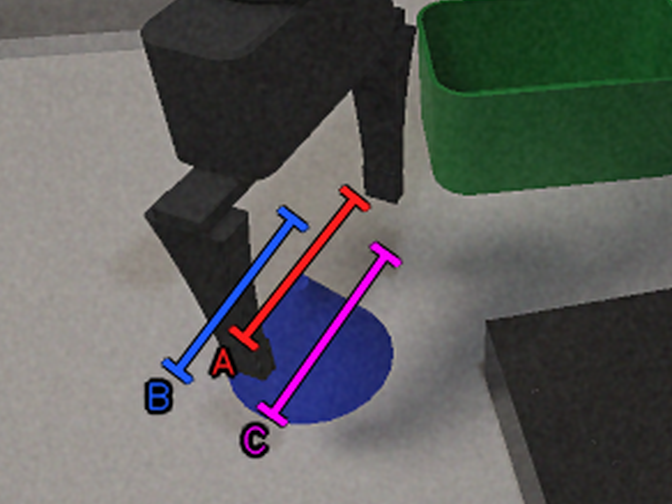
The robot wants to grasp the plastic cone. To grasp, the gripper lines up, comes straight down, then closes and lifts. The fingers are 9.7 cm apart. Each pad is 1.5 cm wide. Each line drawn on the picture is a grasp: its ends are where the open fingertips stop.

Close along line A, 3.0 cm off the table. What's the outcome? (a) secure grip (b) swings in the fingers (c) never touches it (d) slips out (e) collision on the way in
d
